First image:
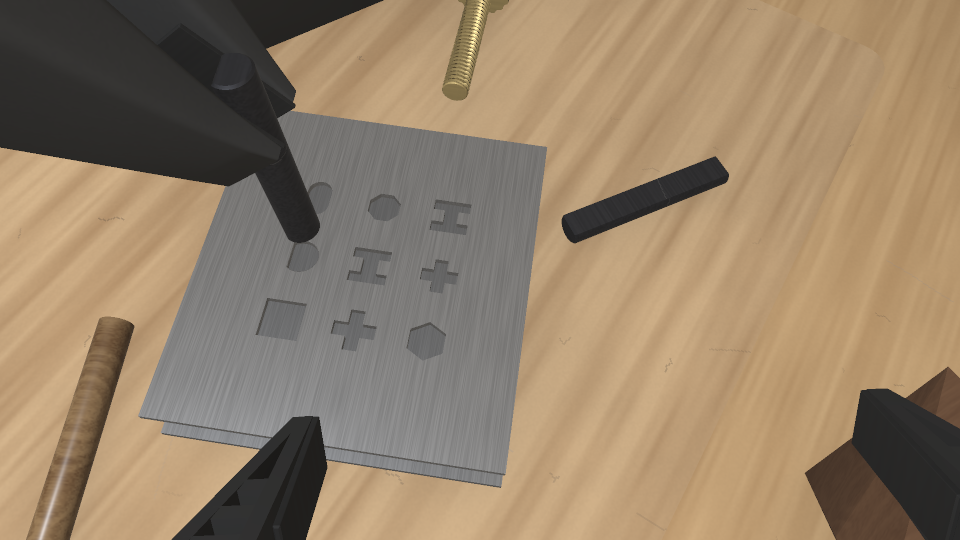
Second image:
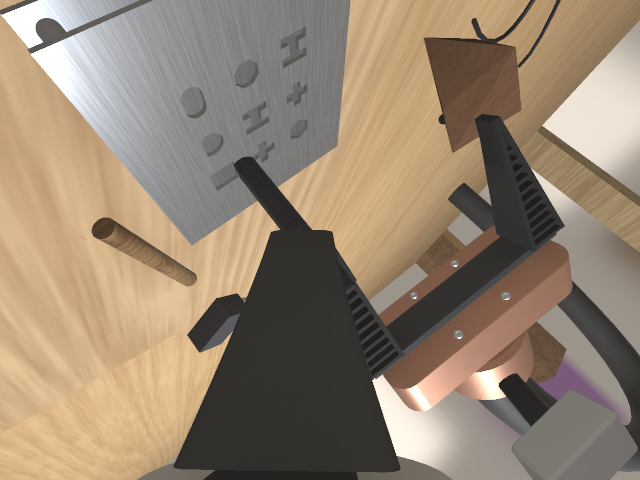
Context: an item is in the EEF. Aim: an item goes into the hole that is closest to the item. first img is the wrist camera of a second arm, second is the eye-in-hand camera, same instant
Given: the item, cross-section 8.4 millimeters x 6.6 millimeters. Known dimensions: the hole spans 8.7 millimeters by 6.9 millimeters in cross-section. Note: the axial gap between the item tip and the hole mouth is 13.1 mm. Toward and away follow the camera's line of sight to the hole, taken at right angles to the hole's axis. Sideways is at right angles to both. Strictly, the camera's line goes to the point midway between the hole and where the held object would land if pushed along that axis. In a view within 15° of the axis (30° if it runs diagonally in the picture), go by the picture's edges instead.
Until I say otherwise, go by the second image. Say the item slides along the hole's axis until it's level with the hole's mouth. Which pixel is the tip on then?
(218, 140)

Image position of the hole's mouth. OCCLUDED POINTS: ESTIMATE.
(211, 145)

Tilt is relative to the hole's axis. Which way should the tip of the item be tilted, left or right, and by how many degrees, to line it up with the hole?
Left, 3 degrees

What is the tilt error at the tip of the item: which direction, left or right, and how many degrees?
Right, 3°

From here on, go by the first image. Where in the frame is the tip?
(302, 228)

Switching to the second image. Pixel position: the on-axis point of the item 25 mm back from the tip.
(289, 225)

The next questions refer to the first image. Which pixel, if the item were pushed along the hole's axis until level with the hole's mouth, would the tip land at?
(311, 255)

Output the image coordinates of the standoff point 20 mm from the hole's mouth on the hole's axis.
(284, 212)

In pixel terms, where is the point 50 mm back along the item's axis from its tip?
(229, 70)

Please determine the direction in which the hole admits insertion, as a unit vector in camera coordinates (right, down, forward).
[-0.04, 0.47, 0.88]

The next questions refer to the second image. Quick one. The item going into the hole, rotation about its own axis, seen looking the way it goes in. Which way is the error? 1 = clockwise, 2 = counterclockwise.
2

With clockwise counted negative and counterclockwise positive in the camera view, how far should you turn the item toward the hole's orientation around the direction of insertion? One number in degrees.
-4°

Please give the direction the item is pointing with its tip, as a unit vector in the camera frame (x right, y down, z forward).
[-0.60, -0.74, 0.31]

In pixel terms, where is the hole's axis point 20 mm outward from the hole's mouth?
(249, 186)

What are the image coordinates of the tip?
(242, 166)

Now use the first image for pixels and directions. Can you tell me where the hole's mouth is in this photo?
(300, 255)

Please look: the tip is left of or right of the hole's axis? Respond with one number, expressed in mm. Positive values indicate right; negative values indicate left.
2.5

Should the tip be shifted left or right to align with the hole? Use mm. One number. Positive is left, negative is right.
2.5

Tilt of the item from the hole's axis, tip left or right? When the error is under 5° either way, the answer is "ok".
ok

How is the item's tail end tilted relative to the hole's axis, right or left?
left
